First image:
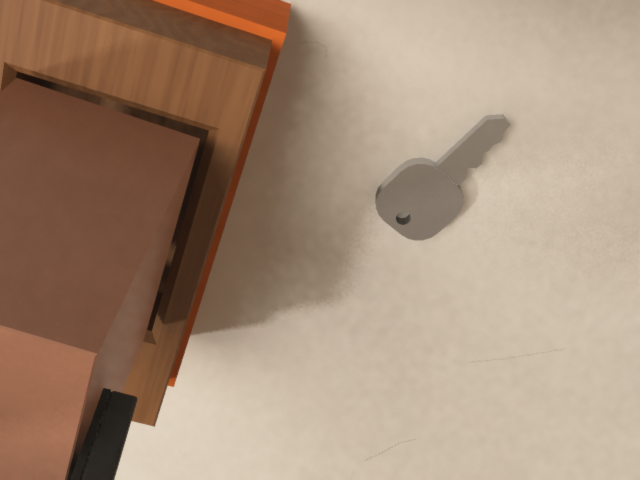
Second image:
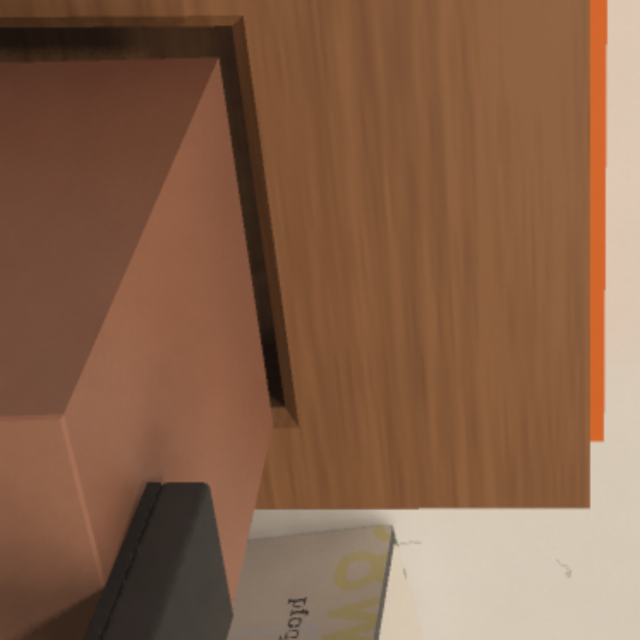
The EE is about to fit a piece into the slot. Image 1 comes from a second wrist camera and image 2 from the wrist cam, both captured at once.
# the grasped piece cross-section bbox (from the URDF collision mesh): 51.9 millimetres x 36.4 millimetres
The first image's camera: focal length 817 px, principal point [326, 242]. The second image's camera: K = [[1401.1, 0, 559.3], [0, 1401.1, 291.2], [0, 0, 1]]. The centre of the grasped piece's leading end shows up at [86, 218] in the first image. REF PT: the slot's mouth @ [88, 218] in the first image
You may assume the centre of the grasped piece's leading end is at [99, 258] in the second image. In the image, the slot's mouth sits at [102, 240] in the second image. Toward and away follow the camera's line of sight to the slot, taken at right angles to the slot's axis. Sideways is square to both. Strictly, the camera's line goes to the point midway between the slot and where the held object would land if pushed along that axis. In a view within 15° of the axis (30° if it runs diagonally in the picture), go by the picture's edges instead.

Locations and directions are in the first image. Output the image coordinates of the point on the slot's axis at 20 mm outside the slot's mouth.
[61, 270]
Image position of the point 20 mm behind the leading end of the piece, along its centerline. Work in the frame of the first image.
[53, 269]
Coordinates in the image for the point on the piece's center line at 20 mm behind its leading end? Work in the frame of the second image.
[56, 350]
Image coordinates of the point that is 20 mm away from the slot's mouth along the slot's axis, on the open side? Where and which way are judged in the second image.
[50, 329]
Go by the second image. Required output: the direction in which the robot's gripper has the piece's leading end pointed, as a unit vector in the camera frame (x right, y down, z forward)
[-0.04, -0.52, 0.85]
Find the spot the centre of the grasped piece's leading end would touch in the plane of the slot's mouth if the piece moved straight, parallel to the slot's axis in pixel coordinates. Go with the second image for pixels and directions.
[104, 249]
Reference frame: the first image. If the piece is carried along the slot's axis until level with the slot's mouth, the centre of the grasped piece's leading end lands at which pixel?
[89, 213]
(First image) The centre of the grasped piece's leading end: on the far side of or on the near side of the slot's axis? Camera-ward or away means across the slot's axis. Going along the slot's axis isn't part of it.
Near side
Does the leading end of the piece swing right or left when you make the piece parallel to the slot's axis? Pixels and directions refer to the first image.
Left
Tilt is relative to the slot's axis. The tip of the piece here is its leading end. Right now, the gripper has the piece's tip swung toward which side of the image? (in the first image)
Right
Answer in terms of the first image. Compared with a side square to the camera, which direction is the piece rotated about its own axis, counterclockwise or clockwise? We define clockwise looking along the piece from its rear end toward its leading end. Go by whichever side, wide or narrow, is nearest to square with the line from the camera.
Counterclockwise
